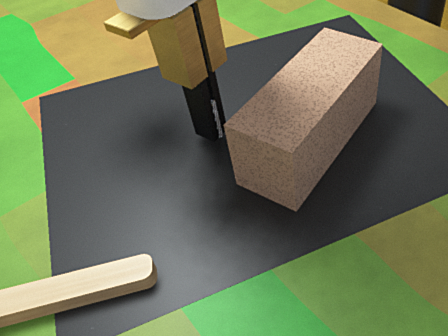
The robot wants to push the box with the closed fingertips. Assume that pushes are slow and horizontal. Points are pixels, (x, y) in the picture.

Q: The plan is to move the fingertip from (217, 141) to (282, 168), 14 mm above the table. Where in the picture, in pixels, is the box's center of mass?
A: (311, 112)

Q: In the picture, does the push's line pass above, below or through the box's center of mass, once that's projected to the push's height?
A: Below it

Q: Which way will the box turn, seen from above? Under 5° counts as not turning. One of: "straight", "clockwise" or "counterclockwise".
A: counterclockwise
